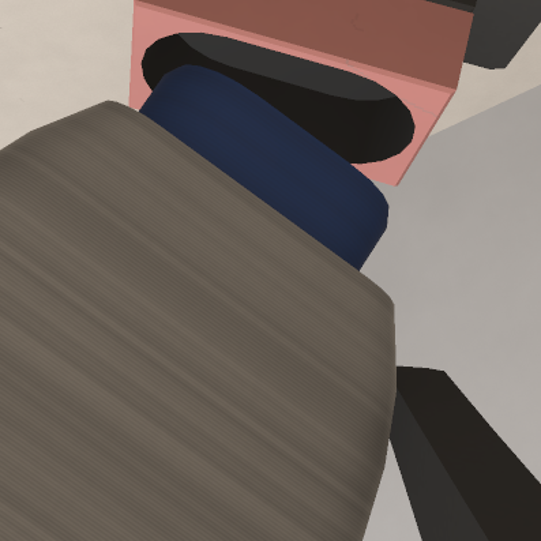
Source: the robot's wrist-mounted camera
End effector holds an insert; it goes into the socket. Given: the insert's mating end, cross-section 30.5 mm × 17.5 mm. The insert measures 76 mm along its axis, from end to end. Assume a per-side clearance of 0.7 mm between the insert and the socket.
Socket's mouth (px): [273, 101]
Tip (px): [279, 143]
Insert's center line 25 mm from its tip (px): [157, 324]
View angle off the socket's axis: 56.8°
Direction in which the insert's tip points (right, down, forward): [0.57, -0.81, 0.16]
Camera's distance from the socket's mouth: 11.3 cm
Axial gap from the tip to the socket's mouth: 4 mm
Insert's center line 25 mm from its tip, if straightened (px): [217, 342]
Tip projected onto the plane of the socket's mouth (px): [289, 113]
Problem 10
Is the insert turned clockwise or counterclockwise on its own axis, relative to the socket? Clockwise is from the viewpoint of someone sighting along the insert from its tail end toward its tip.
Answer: Clockwise
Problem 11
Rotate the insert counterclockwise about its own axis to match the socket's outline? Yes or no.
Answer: Yes
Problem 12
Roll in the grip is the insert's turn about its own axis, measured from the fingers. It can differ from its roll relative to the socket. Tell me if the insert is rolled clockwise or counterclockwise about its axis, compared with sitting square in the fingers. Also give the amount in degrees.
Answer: 9.8° clockwise
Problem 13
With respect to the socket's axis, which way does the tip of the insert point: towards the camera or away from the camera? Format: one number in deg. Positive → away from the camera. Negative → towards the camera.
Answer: -12.1
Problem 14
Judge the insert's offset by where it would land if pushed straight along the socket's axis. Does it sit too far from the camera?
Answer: Yes.
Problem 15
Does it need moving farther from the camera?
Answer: No.
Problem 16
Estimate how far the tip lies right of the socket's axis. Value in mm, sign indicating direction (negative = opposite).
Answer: 2
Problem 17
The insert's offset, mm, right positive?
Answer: 2 mm
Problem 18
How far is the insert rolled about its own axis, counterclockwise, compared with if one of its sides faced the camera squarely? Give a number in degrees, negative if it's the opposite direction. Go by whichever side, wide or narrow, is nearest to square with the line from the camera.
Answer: -10.9
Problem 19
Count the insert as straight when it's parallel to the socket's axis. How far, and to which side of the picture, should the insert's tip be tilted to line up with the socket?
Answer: 15.8° to the left
